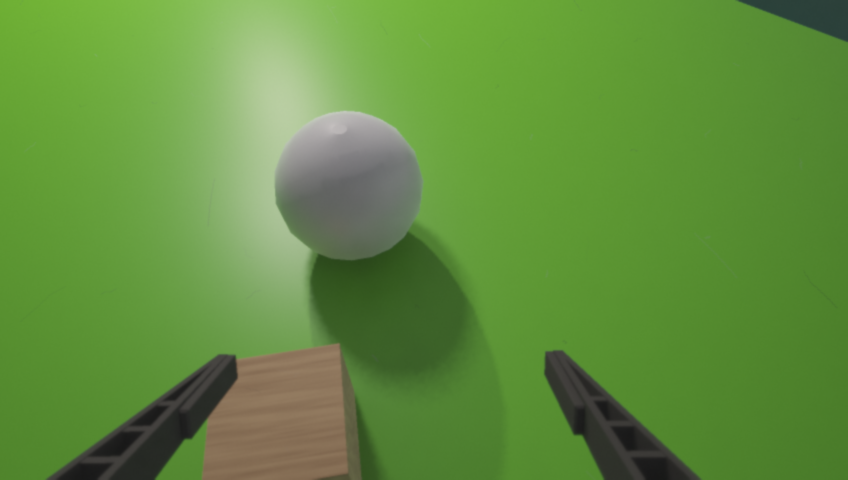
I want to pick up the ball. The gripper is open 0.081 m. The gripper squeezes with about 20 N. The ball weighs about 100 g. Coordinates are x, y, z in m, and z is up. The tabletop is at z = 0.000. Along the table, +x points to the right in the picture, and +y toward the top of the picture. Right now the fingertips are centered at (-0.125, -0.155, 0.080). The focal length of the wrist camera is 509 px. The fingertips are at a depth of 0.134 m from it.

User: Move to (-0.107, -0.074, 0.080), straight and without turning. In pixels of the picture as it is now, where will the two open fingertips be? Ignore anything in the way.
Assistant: (339, 154) and (562, 151)

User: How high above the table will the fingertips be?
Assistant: 0.080 m

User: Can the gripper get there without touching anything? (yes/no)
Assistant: yes

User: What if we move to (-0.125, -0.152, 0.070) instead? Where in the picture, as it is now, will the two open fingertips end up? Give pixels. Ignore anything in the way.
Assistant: (251, 370) and (535, 366)
